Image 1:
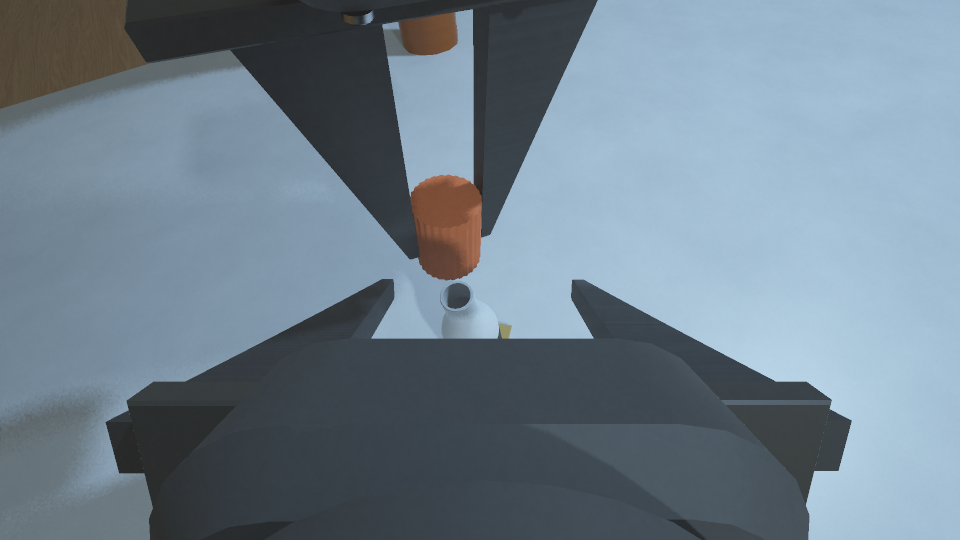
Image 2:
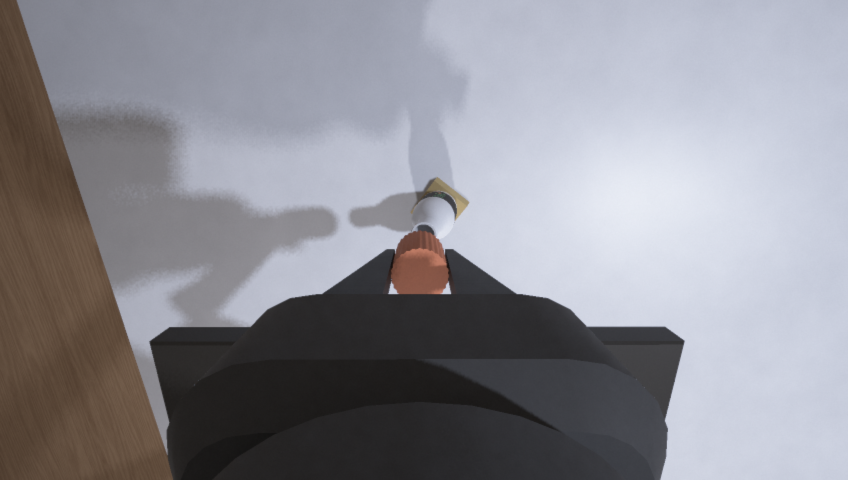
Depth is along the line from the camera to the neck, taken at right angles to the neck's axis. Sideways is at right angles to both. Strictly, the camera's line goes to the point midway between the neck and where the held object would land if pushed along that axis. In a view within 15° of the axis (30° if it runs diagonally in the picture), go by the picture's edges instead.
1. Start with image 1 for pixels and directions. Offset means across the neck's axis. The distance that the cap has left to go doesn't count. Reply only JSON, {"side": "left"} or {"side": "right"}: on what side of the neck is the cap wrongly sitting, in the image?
{"side": "right"}
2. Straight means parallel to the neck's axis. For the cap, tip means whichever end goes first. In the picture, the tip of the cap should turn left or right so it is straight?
right
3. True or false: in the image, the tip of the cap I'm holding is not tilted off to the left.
False
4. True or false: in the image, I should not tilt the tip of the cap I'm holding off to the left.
True
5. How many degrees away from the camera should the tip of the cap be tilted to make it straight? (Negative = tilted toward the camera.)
2°
